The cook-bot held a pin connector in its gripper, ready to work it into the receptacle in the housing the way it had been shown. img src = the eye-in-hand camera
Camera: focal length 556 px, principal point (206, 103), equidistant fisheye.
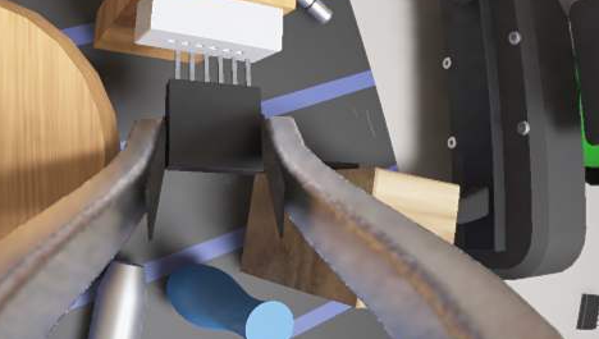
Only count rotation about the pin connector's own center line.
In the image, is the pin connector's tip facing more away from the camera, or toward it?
away

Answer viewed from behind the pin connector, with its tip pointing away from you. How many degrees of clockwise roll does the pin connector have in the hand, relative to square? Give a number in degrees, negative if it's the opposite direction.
18

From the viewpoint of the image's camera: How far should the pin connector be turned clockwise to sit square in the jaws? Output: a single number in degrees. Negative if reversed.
-18

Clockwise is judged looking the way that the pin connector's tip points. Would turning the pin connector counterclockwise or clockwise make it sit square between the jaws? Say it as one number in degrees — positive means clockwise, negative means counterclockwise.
-18
